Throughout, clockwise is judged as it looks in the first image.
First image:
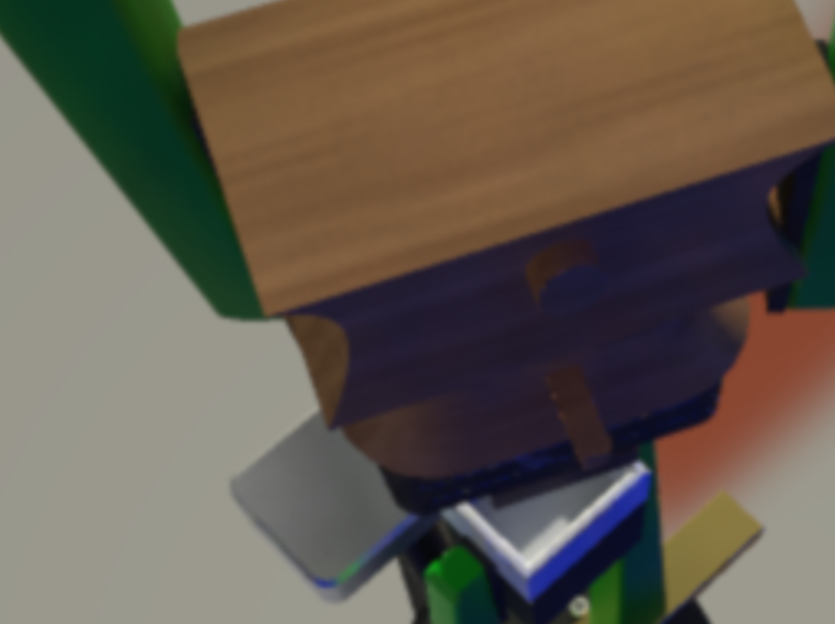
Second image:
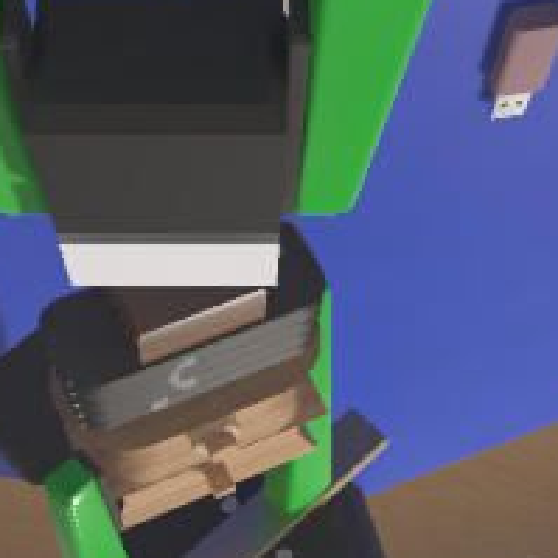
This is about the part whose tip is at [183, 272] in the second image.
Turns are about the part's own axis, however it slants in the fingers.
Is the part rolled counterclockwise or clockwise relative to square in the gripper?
Counterclockwise
